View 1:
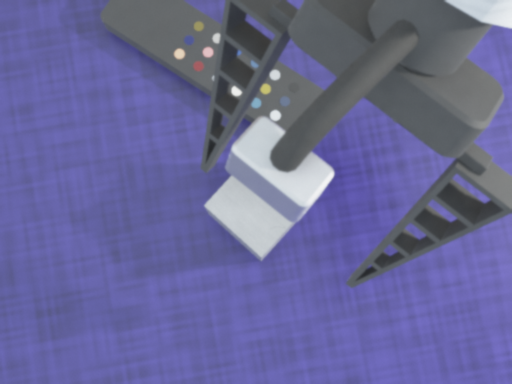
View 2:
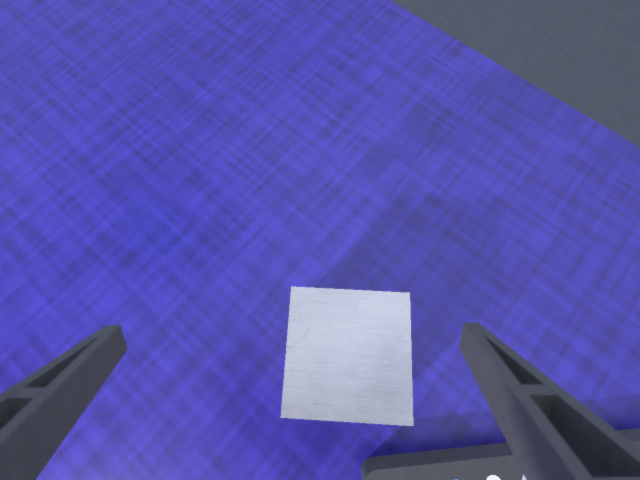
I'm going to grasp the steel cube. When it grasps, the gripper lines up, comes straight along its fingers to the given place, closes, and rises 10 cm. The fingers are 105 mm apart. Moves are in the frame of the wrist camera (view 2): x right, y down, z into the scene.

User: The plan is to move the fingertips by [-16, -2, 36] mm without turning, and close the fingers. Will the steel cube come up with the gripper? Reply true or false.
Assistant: false

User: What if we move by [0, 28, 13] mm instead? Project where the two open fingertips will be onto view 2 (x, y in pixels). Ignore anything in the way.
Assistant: [145, 407] and [445, 405]

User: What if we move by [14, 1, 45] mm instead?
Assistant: [215, 309] and [450, 307]

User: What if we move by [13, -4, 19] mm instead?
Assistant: [190, 311] and [476, 309]
